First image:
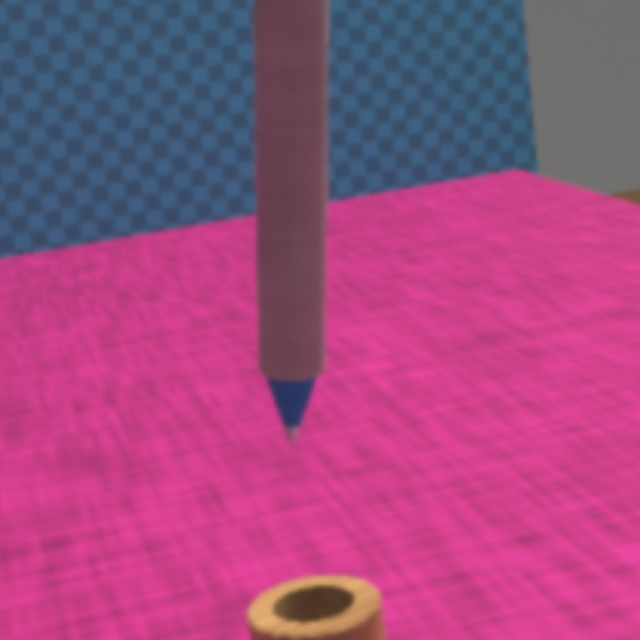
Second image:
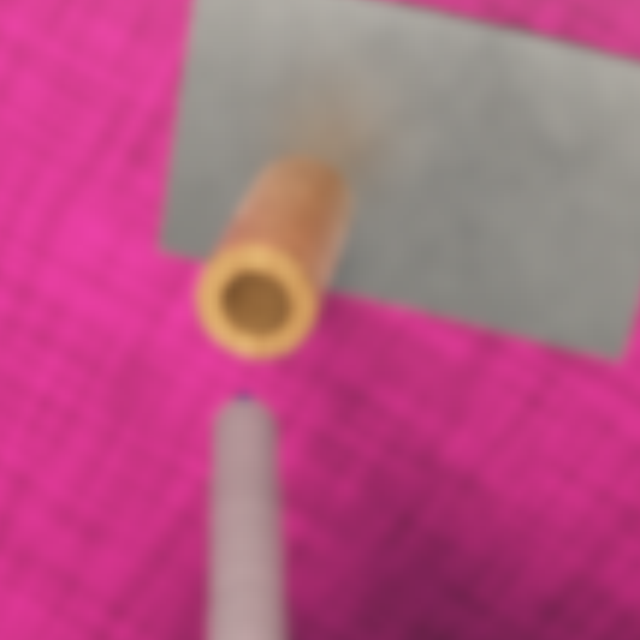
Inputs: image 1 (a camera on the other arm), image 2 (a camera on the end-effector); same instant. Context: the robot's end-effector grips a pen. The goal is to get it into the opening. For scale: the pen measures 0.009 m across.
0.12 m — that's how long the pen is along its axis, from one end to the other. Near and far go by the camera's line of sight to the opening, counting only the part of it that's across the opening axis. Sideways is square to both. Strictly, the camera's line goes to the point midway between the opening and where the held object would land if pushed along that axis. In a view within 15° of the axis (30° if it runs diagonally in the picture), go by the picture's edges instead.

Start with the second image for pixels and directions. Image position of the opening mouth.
(255,303)
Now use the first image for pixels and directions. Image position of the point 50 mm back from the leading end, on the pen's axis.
(291,74)
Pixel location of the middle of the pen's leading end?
(291,441)
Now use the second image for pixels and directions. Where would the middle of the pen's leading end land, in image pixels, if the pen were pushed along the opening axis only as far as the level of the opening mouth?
(275,319)
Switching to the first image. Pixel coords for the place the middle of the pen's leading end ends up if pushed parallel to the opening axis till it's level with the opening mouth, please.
(316,616)
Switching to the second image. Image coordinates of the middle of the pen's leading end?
(244,392)
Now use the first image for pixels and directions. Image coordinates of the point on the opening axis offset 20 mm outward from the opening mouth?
(295,472)
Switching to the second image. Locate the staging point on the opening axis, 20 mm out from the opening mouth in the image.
(230,356)
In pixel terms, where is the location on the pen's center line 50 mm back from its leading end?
(247,585)
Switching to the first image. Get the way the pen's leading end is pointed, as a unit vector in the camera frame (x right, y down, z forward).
[-0.01, 0.91, 0.42]
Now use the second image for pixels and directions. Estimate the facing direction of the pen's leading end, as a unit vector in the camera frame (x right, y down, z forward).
[-0.01, -0.59, 0.81]
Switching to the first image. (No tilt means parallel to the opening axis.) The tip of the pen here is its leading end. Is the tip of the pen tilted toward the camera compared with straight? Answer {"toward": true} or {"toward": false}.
{"toward": false}
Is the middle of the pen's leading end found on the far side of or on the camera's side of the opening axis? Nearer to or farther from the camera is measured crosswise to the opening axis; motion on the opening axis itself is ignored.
camera's side
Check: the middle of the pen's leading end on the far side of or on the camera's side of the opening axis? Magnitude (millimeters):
camera's side, 4.2 mm
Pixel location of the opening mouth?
(313,603)
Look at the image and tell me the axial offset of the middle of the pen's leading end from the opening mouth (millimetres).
26.1 mm
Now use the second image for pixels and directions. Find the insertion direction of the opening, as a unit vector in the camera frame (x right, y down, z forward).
[0.19, -0.58, 0.79]
